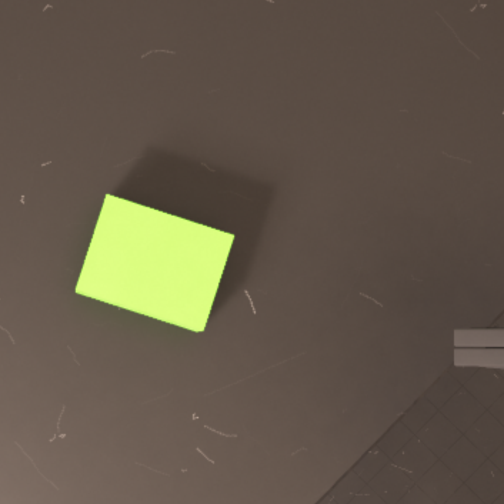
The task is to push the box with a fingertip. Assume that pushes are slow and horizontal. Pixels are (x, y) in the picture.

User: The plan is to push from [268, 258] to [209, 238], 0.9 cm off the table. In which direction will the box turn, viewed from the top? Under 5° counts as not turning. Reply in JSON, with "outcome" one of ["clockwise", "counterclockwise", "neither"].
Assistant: {"outcome": "counterclockwise"}
